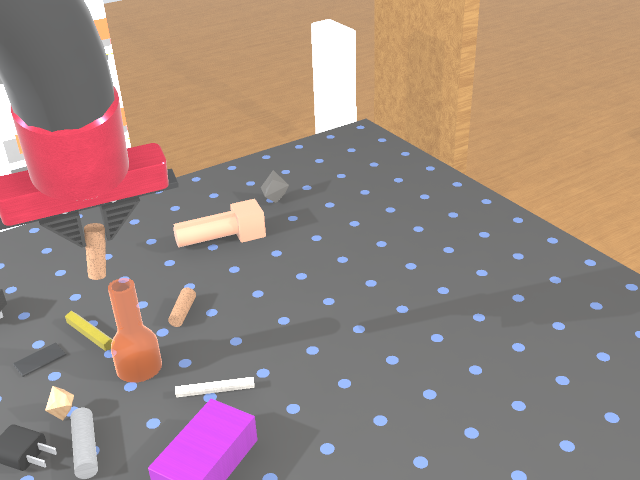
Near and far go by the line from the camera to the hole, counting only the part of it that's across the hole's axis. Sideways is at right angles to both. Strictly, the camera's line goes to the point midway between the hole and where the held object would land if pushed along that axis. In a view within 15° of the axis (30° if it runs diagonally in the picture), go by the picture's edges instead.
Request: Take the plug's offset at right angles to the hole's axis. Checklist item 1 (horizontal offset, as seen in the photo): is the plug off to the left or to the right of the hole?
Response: Left
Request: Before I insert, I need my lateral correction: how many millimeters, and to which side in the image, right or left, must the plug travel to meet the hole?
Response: 15.9 mm, right
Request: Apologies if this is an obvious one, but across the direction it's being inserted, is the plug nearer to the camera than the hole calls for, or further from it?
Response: nearer
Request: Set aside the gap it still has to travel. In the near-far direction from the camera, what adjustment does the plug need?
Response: Move it farther from the camera.
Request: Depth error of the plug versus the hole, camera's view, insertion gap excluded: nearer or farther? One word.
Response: nearer
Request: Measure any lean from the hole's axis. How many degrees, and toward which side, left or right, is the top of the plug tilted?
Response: 8.6 degrees, right
